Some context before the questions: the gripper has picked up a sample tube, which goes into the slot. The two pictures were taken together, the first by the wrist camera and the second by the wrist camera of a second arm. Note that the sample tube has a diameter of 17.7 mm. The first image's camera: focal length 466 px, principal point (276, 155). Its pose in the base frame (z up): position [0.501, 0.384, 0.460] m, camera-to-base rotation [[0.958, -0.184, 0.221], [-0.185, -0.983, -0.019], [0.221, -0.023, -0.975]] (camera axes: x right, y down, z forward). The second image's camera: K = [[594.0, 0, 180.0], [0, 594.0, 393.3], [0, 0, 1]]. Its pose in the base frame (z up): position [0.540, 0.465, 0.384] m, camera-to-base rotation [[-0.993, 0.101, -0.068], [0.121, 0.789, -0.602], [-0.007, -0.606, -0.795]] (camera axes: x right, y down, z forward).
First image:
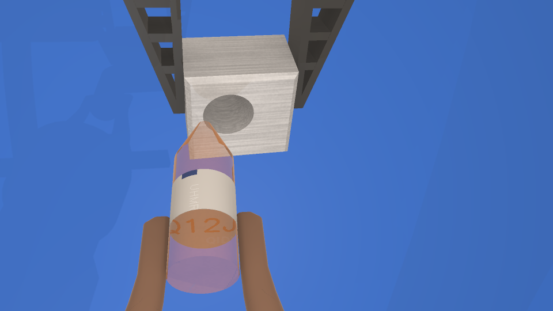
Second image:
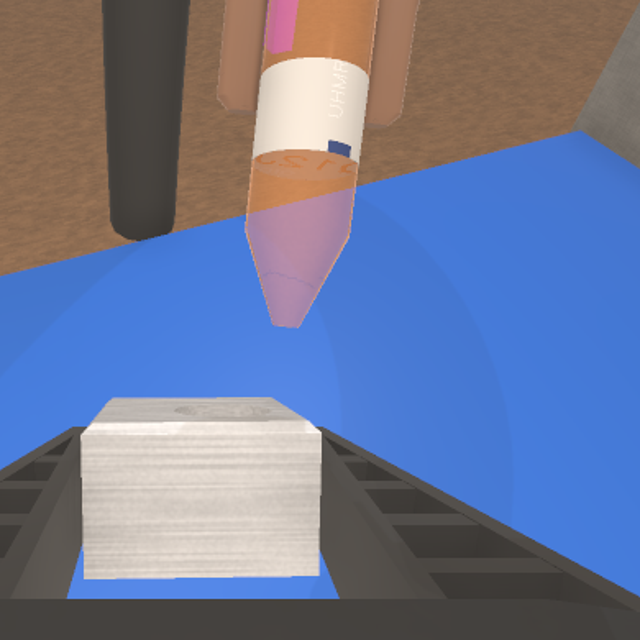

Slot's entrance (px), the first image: (228, 114)
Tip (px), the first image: (204, 126)
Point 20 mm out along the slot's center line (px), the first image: (236, 153)
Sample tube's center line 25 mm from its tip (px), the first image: (204, 184)
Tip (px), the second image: (285, 326)
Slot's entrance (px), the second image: (222, 410)
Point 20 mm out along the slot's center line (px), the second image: (222, 305)
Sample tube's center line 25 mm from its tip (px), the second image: (302, 179)
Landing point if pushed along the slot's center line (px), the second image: (284, 417)
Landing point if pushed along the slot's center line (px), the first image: (200, 95)

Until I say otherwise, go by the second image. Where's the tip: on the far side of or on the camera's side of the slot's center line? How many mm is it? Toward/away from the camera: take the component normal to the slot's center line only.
8.2 mm to the camera's side

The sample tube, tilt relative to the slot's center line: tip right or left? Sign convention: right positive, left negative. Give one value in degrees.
-6

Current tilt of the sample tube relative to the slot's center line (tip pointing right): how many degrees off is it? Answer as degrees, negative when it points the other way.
-6
